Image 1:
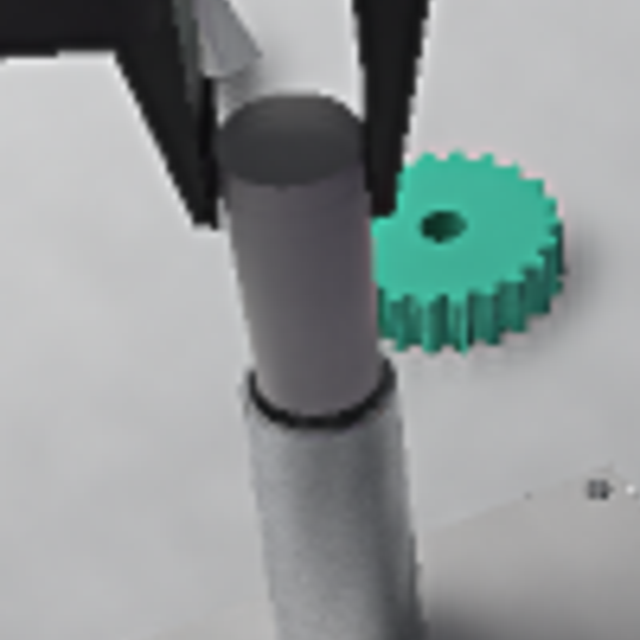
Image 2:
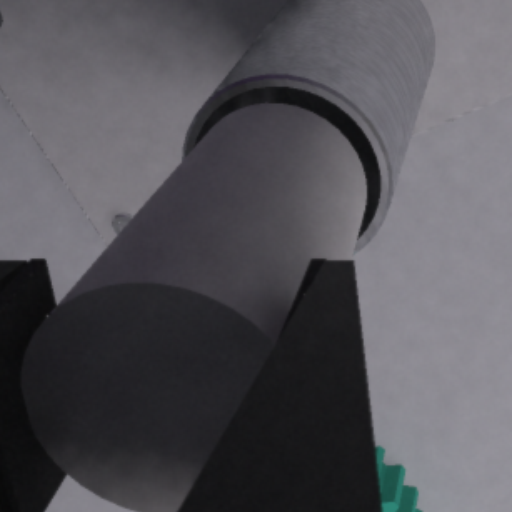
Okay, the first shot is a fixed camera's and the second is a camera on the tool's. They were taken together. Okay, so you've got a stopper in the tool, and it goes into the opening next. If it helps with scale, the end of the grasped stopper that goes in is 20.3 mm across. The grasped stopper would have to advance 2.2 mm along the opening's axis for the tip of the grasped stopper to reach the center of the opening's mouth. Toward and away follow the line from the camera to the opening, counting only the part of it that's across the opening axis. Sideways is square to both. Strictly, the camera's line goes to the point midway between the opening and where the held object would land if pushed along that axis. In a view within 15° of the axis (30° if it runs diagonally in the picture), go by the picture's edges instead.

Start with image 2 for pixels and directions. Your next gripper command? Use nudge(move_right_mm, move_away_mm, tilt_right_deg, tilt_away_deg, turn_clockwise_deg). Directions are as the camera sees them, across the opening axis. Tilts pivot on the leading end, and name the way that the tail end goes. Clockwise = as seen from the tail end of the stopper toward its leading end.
nudge(0.2, -0.1, 0, 0, 0)
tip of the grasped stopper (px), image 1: (318, 372)
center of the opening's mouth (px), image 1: (318, 383)
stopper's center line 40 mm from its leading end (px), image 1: (292, 166)
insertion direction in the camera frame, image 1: [0.00, 0.73, 0.69]
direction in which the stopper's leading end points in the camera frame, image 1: [0.00, 0.73, 0.69]
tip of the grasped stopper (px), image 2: (281, 185)
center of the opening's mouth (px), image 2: (287, 178)
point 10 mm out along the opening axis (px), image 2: (268, 213)
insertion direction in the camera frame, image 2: [0.00, -0.49, 0.87]
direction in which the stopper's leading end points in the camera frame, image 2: [0.00, -0.49, 0.87]
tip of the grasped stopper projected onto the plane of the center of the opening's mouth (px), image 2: (285, 178)
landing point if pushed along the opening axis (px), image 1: (320, 383)
